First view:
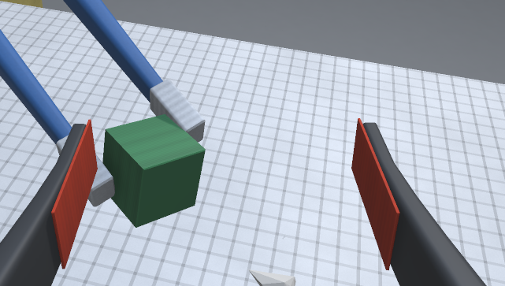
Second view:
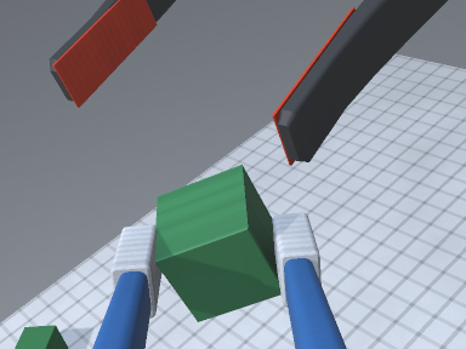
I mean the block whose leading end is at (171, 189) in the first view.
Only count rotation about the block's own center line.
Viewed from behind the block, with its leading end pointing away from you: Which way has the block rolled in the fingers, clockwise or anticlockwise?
anticlockwise

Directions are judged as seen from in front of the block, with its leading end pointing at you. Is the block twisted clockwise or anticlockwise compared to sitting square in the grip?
clockwise
